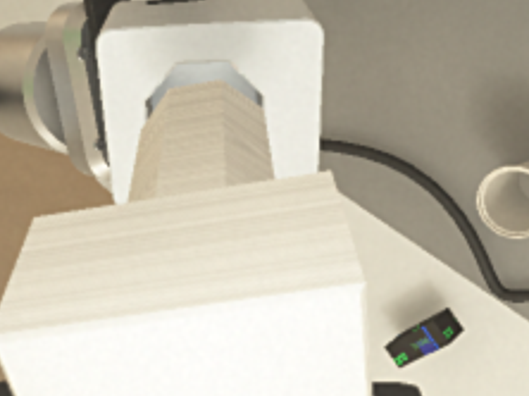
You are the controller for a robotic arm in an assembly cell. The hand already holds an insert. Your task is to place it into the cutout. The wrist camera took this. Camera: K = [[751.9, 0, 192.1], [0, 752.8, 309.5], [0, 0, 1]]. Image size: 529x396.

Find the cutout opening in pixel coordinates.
(205, 123)
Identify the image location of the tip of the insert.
(206, 141)
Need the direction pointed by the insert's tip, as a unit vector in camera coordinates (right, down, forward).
[0.02, -0.58, 0.81]
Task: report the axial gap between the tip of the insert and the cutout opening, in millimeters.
24.9
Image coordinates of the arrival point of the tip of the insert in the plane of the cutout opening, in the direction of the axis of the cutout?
(204, 114)
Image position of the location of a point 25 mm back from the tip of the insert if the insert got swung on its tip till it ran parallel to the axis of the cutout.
(207, 175)
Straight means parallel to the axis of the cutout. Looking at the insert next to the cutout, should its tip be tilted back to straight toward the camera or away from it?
Its tip should be tilted back away from the camera.
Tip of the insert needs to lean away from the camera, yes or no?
Yes
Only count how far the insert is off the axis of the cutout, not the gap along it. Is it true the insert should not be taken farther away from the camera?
No
